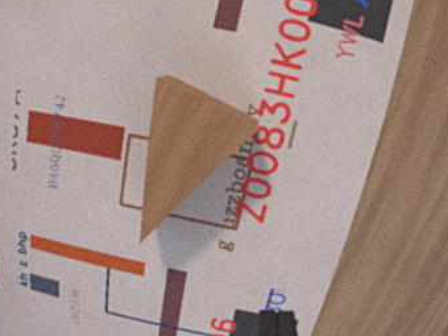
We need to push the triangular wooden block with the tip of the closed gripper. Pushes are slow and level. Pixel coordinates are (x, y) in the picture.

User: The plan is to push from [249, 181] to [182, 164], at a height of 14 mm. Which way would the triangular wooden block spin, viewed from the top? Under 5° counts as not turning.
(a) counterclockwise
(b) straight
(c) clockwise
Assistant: c
